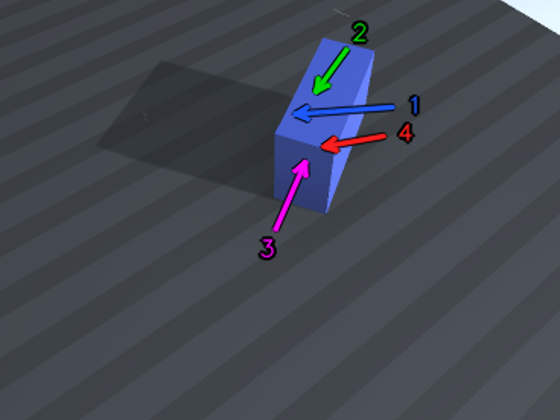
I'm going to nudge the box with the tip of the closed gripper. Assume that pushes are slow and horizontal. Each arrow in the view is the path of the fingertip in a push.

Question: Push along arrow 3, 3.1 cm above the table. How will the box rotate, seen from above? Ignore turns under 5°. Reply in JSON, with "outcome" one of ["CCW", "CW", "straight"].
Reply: {"outcome": "straight"}
